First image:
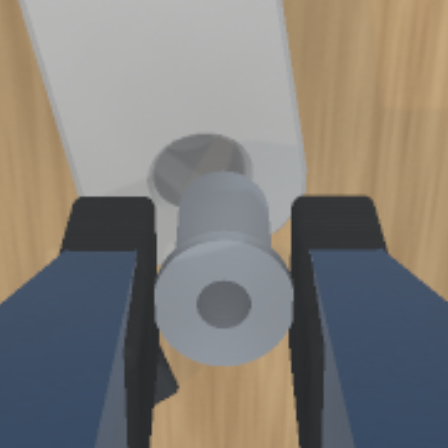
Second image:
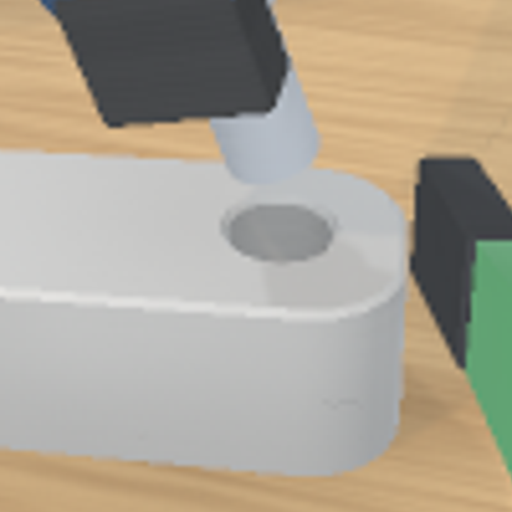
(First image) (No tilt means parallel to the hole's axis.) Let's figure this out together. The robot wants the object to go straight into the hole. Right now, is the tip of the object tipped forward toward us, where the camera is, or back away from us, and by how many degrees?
Back away from us, 17 degrees.
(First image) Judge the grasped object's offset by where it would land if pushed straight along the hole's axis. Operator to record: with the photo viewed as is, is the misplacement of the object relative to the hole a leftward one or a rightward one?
Rightward
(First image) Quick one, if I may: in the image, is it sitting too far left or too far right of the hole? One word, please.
right
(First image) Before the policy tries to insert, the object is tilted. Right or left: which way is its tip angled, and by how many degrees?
Right, 6 degrees
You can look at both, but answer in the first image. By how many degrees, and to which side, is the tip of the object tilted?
6° to the right
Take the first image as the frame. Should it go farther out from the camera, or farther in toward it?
Farther out from the camera, 0.7 mm.
